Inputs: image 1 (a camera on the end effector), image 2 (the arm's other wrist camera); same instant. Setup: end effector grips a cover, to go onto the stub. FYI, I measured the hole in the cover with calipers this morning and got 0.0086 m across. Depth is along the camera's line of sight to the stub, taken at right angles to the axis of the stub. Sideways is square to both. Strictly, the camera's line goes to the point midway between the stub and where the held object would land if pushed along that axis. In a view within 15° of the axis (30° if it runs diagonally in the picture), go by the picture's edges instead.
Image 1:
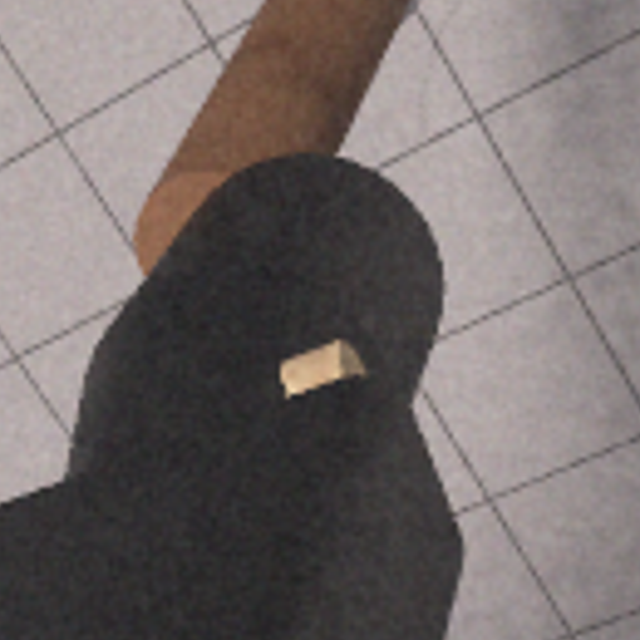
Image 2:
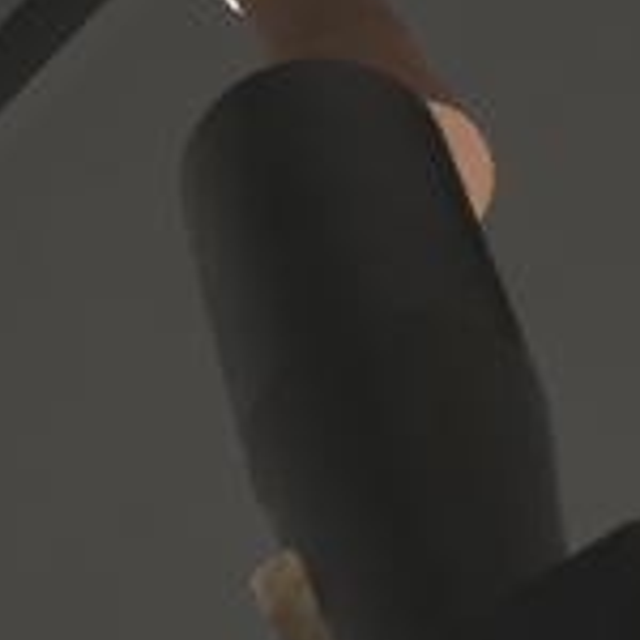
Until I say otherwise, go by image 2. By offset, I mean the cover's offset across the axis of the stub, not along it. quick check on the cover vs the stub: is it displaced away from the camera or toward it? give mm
toward the camera, 3.0 mm

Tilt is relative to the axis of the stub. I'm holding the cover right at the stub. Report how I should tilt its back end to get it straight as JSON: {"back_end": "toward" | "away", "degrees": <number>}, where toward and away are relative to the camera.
{"back_end": "toward", "degrees": 9}

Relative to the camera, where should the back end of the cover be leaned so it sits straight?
Toward the camera

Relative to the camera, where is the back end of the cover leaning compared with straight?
Away from the camera

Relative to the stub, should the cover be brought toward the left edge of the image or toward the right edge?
It should be brought toward the right edge.

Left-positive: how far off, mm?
4.6 mm

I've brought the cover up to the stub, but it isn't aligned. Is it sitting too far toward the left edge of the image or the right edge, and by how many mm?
The left edge, 4.6 mm

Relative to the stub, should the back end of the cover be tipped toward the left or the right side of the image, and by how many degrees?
Toward the right side, 6 degrees
